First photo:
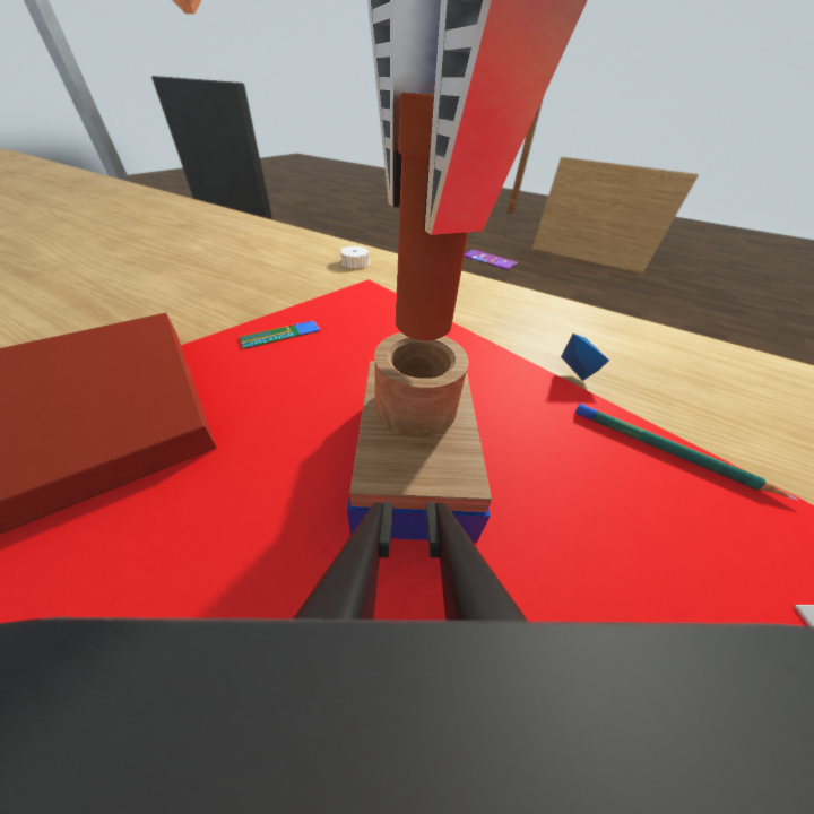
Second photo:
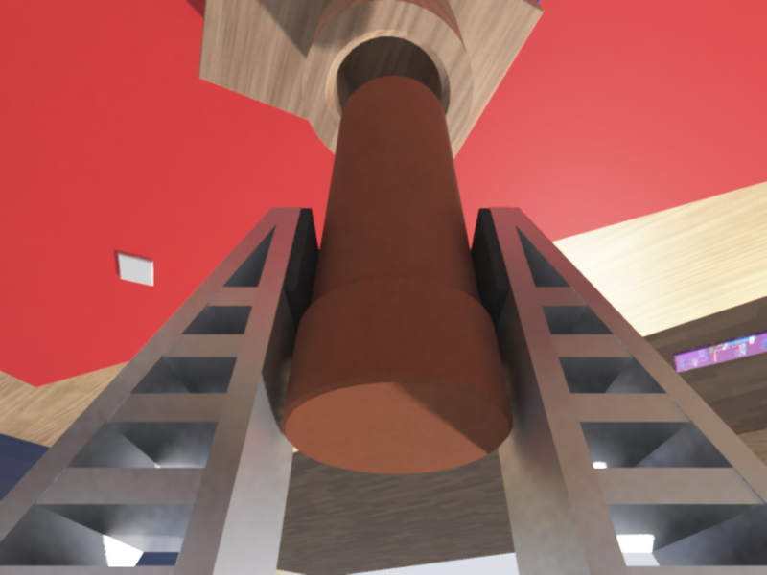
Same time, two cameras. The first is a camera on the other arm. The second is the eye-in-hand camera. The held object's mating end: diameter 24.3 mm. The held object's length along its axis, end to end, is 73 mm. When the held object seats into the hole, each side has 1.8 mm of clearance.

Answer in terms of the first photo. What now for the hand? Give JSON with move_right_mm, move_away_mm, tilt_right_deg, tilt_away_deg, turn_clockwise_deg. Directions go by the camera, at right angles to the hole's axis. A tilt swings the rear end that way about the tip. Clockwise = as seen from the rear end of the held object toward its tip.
{"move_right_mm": 0.7, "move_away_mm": -1.1, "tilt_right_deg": 0, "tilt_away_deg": 0, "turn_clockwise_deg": 0}
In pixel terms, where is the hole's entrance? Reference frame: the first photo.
(421, 356)
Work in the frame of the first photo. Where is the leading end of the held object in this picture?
(422, 327)
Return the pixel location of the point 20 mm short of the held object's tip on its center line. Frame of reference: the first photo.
(427, 283)
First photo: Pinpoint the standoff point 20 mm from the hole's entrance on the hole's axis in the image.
(425, 317)
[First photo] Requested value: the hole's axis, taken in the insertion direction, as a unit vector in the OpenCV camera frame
[-0.05, 0.72, 0.69]
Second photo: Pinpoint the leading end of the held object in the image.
(393, 126)
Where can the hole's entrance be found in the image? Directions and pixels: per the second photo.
(387, 99)
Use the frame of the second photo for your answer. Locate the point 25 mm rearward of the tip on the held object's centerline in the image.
(393, 189)
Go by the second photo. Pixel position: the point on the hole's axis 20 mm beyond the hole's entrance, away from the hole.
(387, 139)
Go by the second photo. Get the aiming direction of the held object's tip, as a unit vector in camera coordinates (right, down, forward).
[0.00, -0.74, 0.67]
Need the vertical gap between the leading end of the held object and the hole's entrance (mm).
14.3
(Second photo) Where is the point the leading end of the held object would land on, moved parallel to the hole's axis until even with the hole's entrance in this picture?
(392, 98)
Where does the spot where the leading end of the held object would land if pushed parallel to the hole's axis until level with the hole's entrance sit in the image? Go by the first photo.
(420, 354)
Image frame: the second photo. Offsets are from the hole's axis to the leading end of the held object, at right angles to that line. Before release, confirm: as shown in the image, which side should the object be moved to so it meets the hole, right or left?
Left
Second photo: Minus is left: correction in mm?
-1.3 mm
